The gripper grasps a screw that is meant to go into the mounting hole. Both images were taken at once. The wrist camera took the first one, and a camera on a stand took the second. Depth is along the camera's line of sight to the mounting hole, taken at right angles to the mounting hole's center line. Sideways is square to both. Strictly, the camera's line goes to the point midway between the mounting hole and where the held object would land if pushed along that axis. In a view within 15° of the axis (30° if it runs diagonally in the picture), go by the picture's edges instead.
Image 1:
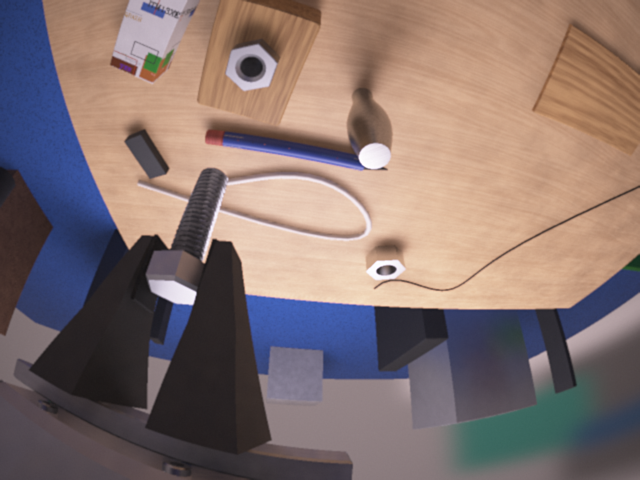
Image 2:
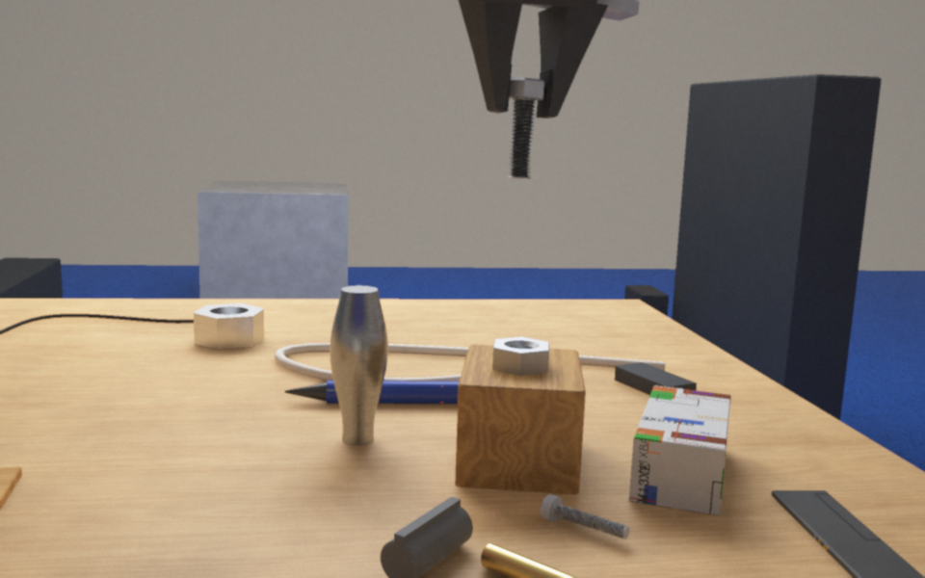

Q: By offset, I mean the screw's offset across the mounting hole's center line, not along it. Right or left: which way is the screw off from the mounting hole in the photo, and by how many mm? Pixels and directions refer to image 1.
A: Right, 6 mm
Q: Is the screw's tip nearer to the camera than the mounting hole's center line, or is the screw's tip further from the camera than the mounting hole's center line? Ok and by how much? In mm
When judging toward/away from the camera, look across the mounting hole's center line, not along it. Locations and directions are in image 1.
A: 9 mm further
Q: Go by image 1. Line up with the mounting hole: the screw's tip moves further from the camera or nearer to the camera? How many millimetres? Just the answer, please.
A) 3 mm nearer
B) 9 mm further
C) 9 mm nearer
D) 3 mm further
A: C
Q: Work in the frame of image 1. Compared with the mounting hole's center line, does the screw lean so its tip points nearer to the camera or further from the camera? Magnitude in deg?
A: 3° nearer
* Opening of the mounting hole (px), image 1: (250, 68)
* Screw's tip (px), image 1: (214, 177)
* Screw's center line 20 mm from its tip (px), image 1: (195, 226)
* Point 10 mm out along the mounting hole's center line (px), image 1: (246, 75)
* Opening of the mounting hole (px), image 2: (521, 344)
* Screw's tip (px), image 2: (519, 178)
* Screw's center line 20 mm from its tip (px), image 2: (522, 130)
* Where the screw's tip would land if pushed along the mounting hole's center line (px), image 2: (512, 338)
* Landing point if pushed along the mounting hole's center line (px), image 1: (253, 88)
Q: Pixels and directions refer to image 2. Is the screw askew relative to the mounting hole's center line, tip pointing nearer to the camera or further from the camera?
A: Nearer
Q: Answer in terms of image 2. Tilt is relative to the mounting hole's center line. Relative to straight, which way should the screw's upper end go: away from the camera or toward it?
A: Its upper end should go toward the camera.
